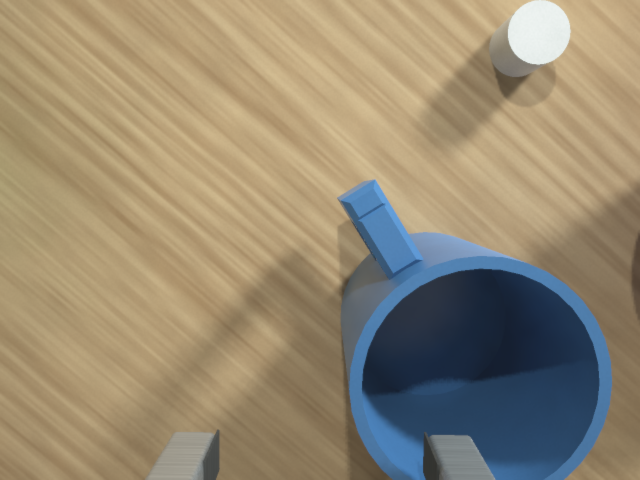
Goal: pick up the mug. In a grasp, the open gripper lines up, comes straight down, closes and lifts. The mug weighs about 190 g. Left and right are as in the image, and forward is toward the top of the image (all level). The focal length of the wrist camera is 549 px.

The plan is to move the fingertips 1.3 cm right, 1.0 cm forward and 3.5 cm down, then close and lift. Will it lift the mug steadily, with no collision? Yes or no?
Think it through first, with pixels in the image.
Open fingertips: (278, 371) and (445, 372)
Their height above the table: 5.5 cm
Way in: clear.
The fingers overlap it by 2.8 cm from their tips.
Width at the pads: 0.5 cm
Once gripped, the pads press on it about 10° from head-on.
Weight: about 190 g
Center of mass: (434, 325), 3.3 cm horizontally from the middle of where it's gripped
The pads can hold that.
Answer: Yes

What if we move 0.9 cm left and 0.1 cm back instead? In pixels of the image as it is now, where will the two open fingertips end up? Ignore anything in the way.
(186, 451) and (389, 453)

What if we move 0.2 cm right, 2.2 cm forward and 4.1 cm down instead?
(247, 329) and (408, 331)

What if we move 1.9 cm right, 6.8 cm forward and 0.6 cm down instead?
(291, 196) and (495, 198)
